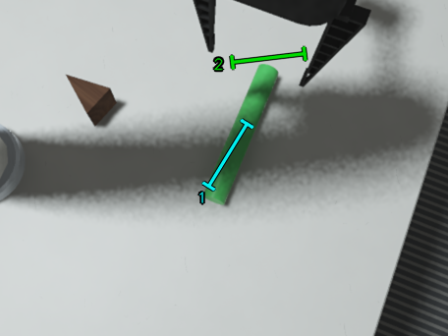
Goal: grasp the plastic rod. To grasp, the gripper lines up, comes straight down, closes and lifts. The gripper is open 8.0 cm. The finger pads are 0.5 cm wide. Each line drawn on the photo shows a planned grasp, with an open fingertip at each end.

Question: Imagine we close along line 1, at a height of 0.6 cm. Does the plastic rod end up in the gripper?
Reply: No.
